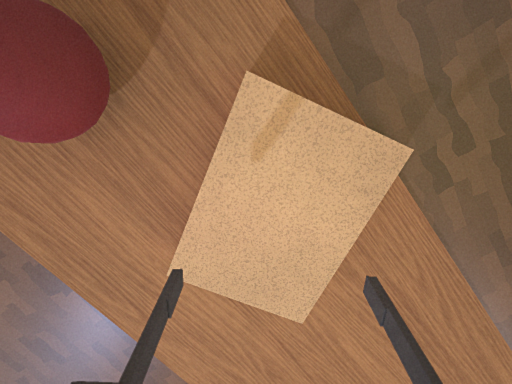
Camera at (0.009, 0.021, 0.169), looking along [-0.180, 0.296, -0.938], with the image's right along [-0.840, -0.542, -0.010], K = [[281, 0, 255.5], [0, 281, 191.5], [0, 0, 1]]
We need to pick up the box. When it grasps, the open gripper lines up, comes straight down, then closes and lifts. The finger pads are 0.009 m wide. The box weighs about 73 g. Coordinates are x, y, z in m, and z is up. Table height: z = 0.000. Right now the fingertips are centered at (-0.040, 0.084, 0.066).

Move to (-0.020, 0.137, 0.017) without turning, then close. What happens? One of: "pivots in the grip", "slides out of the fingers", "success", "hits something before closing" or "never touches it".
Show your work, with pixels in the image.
Open fingertips: (135, 271) and (259, 276)
Their height above the table: 0.017 m
Way in: a finger hits the box at (261, 278).
Answer: hits something before closing
